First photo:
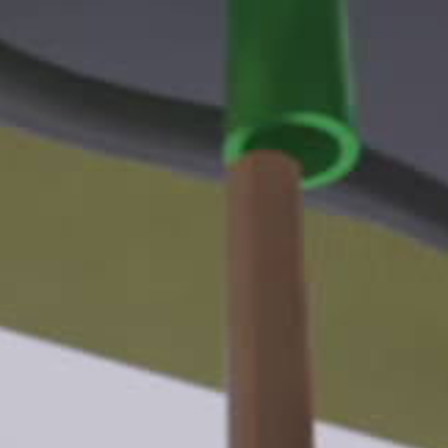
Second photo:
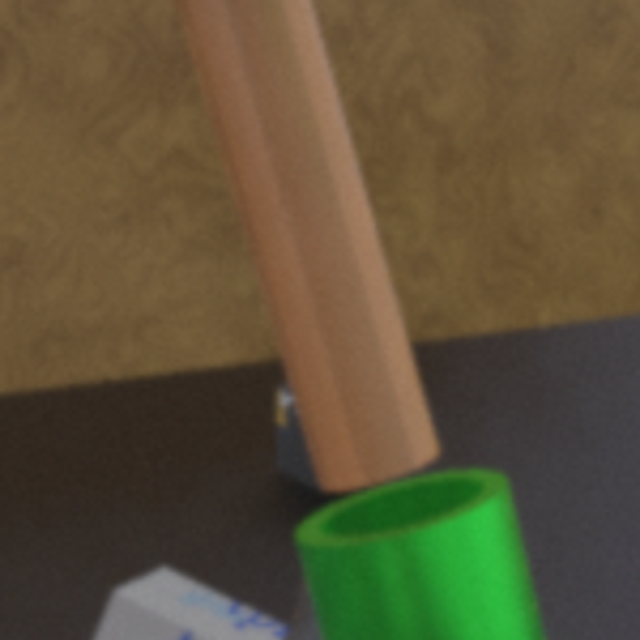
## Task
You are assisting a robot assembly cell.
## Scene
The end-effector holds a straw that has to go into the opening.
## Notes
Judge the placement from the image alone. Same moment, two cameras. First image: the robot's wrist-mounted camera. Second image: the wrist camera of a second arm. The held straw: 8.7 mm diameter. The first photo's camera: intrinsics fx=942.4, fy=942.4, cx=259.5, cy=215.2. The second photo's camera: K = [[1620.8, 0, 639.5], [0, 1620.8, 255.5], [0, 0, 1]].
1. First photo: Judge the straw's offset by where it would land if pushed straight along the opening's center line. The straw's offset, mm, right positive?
-3.4 mm
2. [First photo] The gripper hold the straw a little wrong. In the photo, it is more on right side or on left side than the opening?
Left side
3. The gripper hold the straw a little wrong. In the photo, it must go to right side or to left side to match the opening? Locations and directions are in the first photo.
Right side
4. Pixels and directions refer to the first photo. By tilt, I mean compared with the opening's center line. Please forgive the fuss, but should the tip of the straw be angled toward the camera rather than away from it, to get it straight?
Yes
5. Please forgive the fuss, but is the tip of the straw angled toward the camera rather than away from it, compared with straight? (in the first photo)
No
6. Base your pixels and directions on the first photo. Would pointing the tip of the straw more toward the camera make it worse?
No
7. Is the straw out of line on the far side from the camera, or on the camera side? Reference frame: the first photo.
On the camera side, 2.0 mm.
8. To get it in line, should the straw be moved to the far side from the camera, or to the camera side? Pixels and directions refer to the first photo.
To the far side from the camera, 2.0 mm.
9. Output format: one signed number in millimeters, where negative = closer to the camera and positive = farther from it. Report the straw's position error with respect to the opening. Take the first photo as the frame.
-2.0
